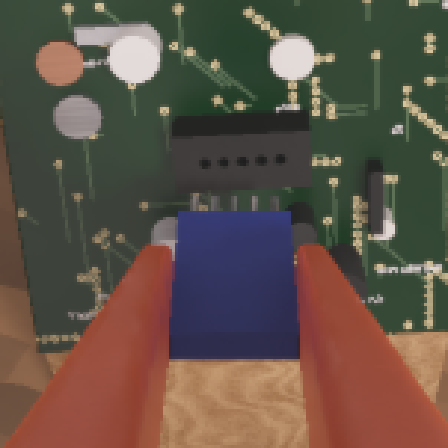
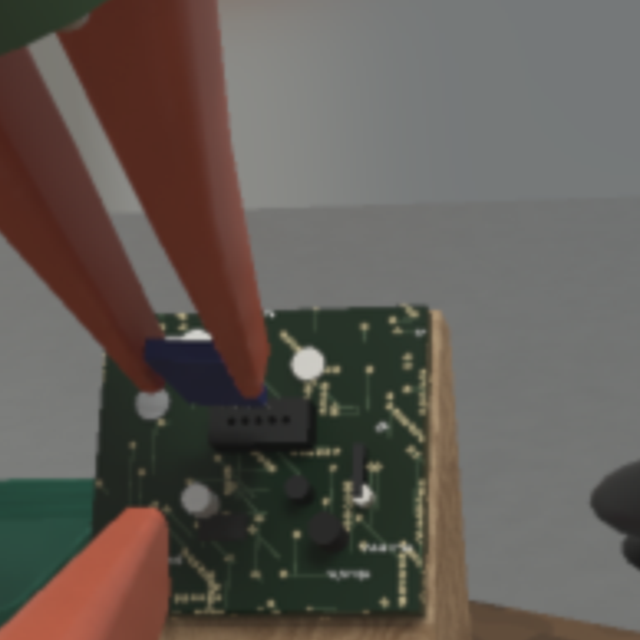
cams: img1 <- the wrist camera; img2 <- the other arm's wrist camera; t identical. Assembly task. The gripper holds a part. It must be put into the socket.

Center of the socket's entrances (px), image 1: (242, 162)
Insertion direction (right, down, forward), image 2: [0.17, 0.28, 0.94]
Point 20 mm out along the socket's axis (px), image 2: (229, 389)
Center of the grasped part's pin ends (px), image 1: (234, 198)
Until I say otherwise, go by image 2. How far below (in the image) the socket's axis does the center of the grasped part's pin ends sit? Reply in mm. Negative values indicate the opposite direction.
0.0
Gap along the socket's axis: 10.1 mm
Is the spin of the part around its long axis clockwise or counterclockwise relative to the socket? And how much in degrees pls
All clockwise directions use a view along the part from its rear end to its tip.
Clockwise, 4°
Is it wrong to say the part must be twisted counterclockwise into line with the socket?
No
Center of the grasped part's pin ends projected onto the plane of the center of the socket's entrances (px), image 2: (252, 421)
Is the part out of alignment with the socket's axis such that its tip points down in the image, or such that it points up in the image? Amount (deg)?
0°
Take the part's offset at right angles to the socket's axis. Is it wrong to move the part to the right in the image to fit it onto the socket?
No
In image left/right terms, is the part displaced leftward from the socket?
Yes
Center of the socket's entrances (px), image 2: (258, 420)
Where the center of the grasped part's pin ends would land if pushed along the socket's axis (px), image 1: (234, 163)
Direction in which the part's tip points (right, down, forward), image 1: [0.00, -0.45, 0.90]
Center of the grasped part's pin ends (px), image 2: (238, 406)
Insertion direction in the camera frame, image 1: [0.00, -0.45, 0.90]
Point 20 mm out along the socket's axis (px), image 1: (243, 236)
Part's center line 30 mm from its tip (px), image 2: (190, 355)
